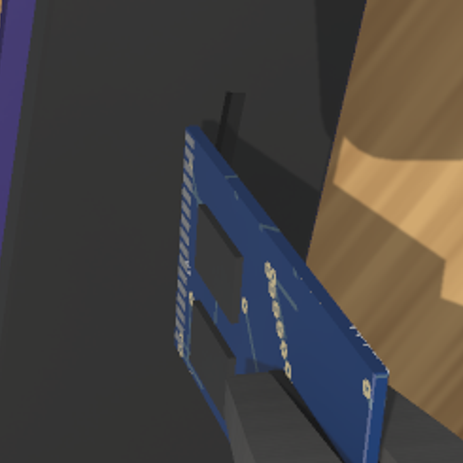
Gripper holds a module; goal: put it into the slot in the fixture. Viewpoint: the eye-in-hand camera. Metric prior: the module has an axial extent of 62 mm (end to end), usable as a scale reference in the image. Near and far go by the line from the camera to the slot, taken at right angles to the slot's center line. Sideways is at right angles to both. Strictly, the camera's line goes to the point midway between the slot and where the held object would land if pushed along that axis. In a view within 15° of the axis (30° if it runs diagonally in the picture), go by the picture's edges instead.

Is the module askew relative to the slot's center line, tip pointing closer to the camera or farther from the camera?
Closer
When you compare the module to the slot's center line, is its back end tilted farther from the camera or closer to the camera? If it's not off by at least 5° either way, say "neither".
neither
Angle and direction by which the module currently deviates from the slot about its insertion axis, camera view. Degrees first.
7.5° counterclockwise
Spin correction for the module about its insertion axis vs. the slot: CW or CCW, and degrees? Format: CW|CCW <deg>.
CW 7.5
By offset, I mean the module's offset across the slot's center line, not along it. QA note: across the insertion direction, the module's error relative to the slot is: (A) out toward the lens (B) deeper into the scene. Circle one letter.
A
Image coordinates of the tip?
(185, 238)
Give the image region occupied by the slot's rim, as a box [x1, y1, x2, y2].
[183, 91, 246, 311]
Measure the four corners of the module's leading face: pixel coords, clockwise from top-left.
(185, 125), (197, 124), (185, 342), (173, 343)
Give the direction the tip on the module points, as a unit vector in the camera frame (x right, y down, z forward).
[-0.09, -0.45, 0.89]
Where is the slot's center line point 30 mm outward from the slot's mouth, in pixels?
(270, 305)
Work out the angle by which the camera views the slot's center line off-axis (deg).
28.6
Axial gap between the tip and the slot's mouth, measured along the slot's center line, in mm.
12.1 mm
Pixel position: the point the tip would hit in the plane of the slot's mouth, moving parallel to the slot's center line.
(166, 200)
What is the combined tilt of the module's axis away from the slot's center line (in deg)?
4.2
